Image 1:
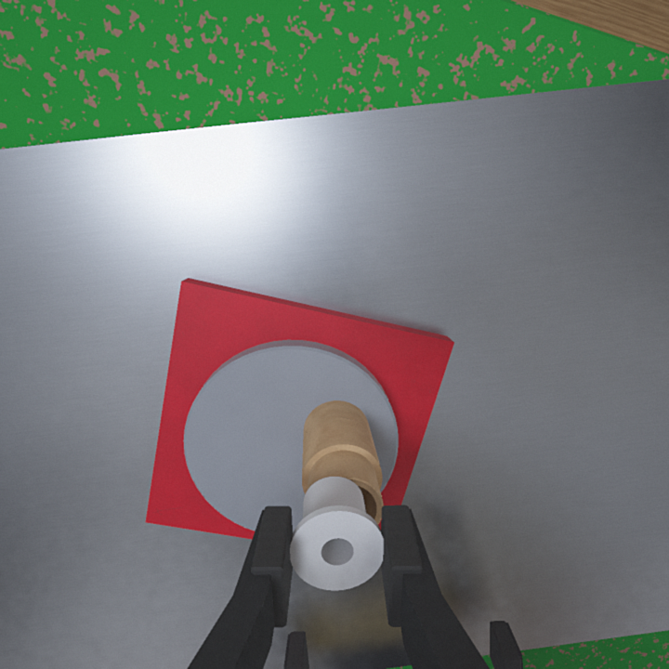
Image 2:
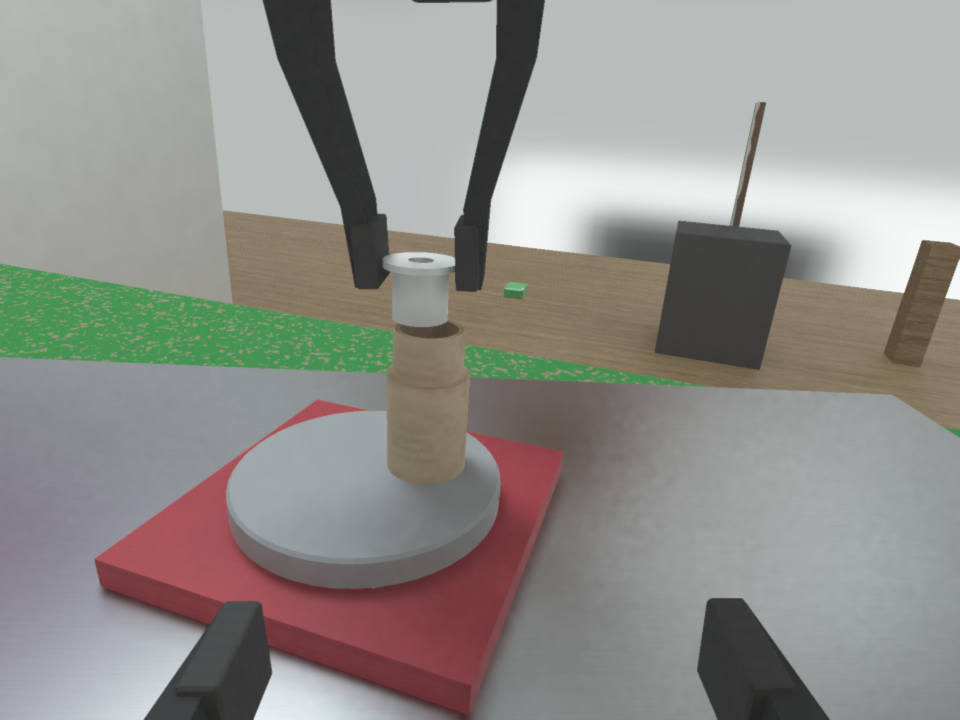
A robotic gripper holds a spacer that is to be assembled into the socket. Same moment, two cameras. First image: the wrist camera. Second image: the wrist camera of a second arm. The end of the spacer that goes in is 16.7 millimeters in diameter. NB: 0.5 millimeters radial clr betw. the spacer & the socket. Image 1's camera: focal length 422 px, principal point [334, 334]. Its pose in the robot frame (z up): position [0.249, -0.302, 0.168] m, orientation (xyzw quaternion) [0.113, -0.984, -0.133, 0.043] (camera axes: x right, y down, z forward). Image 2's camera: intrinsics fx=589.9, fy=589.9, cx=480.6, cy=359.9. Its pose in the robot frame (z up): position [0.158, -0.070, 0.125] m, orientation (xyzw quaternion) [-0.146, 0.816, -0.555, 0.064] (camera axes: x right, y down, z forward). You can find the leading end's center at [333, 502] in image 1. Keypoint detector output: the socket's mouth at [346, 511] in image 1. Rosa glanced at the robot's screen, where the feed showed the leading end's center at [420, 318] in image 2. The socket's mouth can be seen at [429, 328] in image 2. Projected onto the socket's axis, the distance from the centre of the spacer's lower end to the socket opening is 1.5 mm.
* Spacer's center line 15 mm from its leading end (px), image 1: [336, 542]
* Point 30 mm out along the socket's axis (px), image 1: [357, 604]
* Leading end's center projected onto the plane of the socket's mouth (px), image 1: [333, 499]
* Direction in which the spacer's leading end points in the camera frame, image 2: [-0.06, 0.93, 0.37]
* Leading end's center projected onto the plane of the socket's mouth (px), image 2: [420, 323]
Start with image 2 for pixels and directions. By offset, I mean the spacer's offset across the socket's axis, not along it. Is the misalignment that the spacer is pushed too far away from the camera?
Yes
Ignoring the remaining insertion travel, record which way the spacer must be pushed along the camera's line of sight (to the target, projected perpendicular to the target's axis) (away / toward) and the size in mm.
Toward, 4.6 mm
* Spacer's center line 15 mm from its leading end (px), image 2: [421, 270]
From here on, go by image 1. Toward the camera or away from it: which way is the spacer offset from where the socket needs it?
Toward
